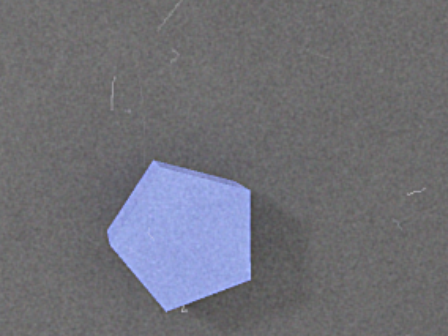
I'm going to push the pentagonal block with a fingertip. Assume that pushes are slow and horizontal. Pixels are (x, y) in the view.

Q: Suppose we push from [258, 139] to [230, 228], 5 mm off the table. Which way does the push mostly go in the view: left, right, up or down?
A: down

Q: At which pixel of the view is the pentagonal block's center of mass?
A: [182, 232]

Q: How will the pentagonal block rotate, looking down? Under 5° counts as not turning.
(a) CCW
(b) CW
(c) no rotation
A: b
